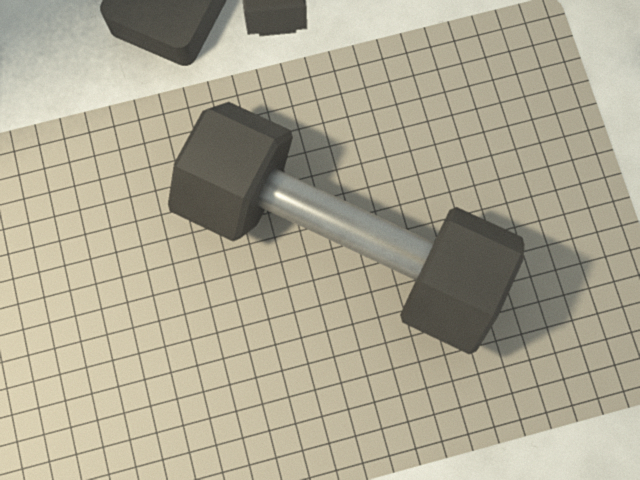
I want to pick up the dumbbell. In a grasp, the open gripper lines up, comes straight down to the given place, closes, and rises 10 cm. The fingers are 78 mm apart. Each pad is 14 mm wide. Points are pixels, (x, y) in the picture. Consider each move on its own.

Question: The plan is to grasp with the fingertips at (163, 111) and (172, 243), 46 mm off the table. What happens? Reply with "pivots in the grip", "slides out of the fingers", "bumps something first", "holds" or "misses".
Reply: slides out of the fingers

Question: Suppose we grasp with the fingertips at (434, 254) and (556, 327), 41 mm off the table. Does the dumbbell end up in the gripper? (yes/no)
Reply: no
